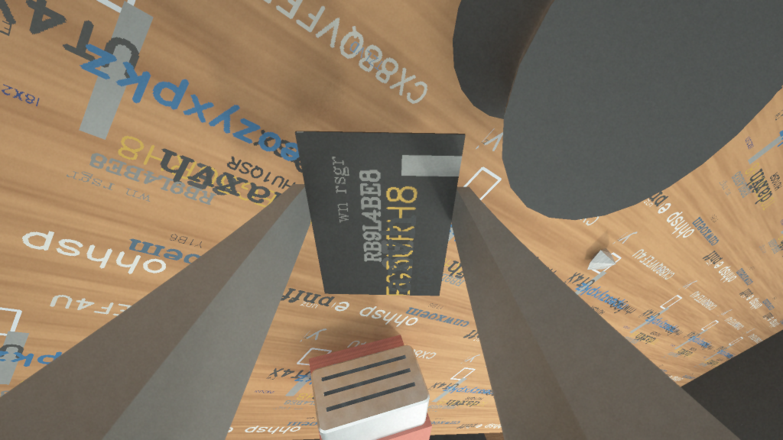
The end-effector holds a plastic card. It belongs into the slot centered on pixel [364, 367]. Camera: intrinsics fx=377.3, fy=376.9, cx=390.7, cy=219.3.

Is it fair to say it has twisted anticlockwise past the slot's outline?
No

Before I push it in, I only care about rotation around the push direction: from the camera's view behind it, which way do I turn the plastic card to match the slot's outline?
Counterclockwise

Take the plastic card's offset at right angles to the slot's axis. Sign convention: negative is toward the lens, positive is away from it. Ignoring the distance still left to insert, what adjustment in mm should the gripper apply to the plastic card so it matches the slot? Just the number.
7.6

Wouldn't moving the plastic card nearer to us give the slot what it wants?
No

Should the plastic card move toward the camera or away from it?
away

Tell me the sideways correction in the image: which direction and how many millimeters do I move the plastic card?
Left, 11.5 mm

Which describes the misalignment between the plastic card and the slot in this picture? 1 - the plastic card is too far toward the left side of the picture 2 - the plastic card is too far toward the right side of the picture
2

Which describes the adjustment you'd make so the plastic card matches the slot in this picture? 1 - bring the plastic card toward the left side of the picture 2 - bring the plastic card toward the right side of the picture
1
